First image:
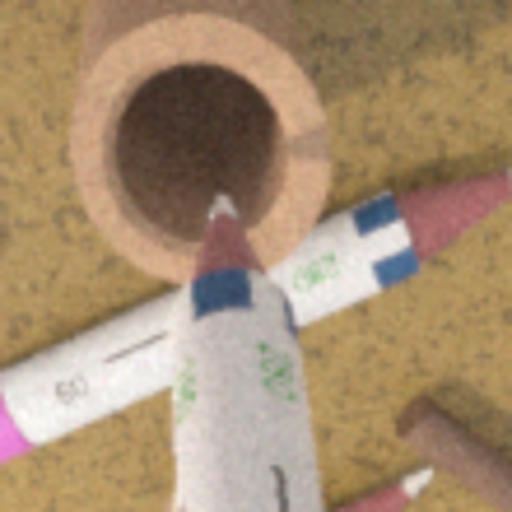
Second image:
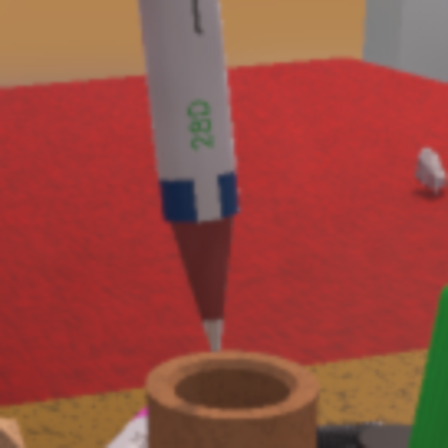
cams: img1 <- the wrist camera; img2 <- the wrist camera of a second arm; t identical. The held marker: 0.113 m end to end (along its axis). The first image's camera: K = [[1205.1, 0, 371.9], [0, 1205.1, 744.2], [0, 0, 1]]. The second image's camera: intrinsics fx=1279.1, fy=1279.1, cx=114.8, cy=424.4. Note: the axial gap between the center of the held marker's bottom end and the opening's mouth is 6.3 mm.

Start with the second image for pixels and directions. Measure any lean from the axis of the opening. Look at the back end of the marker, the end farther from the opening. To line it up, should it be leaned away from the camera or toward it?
Toward it

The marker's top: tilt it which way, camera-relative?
Toward the camera.

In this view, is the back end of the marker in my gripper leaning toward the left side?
Yes

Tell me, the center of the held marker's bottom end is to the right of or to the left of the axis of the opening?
Left

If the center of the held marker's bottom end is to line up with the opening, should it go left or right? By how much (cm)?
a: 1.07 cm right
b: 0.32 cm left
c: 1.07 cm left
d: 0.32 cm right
d
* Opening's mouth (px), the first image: [202, 161]
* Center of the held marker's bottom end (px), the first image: [221, 200]
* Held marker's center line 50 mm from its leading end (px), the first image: [246, 468]
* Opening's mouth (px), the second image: [232, 383]
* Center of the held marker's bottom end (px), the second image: [215, 351]
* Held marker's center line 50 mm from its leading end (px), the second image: [186, 79]
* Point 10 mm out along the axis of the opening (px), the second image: [233, 333]
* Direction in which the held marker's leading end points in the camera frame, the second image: [0.13, 0.94, 0.31]
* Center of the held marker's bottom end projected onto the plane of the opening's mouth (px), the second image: [215, 382]
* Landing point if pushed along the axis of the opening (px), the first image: [219, 181]
